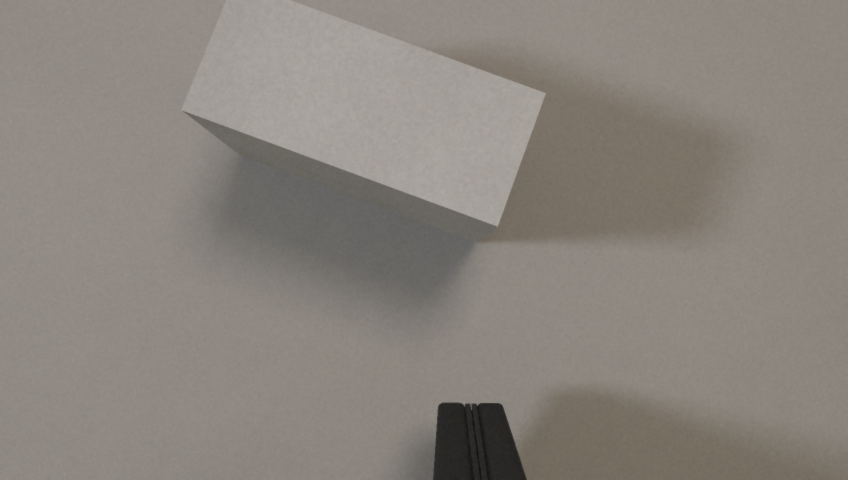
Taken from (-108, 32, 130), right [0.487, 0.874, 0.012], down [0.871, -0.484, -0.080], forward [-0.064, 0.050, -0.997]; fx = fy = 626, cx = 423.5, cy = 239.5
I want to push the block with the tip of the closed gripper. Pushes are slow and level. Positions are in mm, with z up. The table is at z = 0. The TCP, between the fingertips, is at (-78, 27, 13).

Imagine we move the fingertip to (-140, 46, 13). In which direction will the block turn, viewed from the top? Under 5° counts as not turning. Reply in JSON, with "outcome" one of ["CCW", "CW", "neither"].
{"outcome": "CCW"}

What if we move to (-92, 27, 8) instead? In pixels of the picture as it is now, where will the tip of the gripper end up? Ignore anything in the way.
(432, 378)

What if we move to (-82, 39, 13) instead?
(517, 397)
